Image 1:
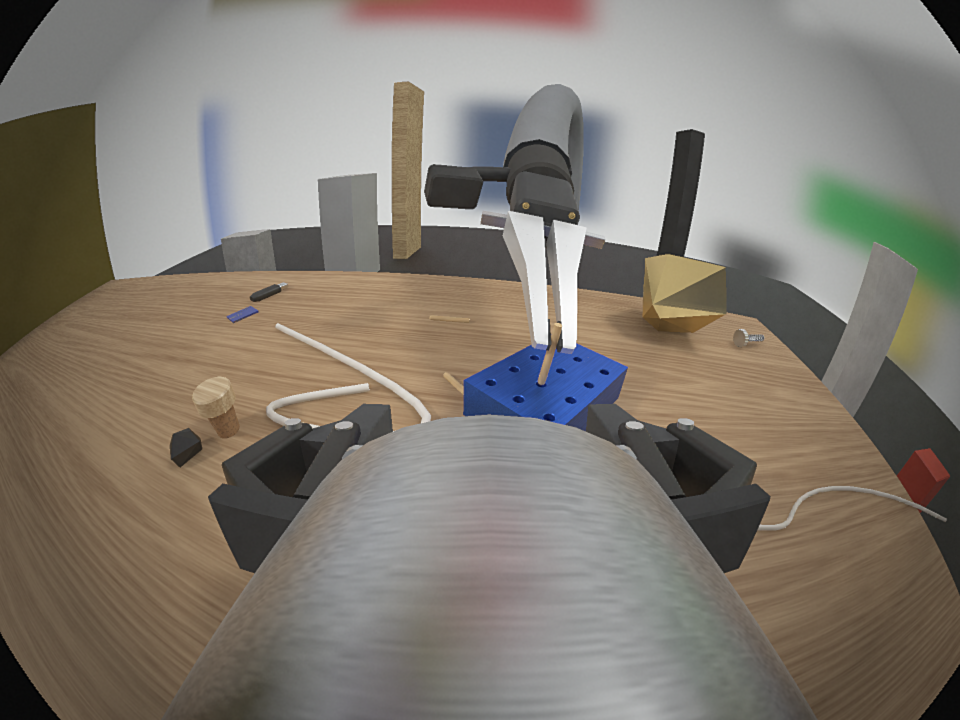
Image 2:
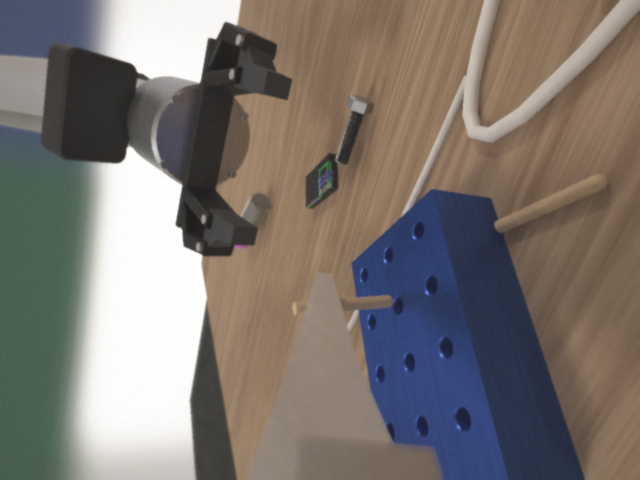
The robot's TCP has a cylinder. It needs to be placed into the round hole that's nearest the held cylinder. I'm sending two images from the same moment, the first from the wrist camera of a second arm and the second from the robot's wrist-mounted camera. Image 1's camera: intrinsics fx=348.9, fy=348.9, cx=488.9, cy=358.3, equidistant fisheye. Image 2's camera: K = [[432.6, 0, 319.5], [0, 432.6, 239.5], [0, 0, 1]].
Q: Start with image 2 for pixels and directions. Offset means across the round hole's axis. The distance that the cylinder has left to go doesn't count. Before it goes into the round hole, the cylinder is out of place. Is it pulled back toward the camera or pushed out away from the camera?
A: Pushed out

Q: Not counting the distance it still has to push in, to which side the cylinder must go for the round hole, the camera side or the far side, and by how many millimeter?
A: To the camera side, 2 mm.

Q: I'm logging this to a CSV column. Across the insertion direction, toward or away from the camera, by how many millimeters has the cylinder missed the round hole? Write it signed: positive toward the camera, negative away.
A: -2

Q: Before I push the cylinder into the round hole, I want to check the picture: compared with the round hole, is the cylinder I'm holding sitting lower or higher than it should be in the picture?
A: higher

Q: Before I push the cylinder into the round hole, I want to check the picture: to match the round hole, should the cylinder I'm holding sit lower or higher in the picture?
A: lower

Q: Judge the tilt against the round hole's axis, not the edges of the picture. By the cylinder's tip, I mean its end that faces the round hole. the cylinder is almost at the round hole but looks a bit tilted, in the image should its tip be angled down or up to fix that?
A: its tip should be angled down.

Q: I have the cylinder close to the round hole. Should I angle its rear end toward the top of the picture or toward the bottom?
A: Top

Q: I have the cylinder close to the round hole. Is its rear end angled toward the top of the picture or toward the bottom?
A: Bottom

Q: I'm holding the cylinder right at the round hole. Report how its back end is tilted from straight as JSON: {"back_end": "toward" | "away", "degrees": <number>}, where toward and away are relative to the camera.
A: {"back_end": "away", "degrees": 3}
